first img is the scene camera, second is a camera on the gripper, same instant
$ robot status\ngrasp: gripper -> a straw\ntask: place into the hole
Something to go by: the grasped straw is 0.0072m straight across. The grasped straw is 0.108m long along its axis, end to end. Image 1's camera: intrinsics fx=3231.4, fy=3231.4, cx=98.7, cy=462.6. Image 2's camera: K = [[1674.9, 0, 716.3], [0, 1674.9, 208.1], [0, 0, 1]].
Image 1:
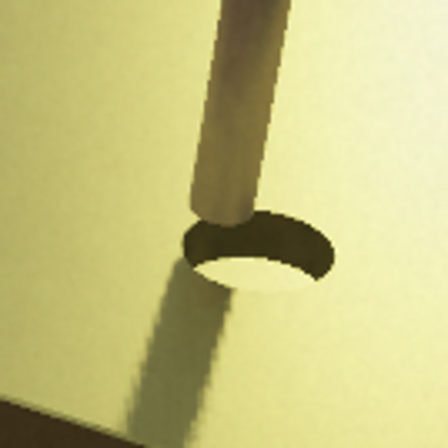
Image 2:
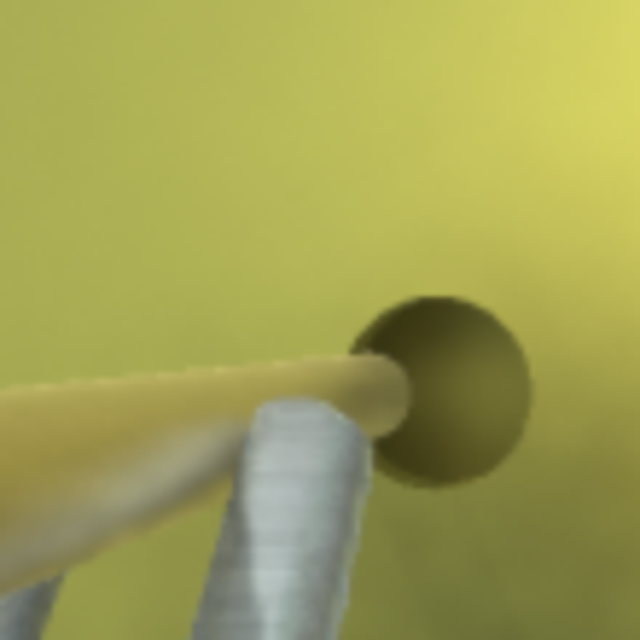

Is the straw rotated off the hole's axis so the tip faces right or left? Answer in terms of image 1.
Left
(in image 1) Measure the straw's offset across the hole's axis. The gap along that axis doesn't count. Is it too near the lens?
No
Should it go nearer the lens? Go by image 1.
Yes
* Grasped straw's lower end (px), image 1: [221, 206]
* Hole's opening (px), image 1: [258, 249]
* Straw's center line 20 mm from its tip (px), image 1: [248, 46]
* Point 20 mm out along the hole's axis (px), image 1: [276, 88]
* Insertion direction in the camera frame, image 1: [-0.07, 0.81, 0.58]
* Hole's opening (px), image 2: [435, 392]
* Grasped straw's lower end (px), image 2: [367, 395]
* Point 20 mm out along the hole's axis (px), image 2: [387, 406]
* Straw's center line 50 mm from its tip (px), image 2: [220, 433]
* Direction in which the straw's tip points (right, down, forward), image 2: [-0.05, 0.07, 1.00]
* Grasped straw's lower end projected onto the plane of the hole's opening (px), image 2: [376, 393]
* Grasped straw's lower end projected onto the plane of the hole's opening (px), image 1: [218, 234]
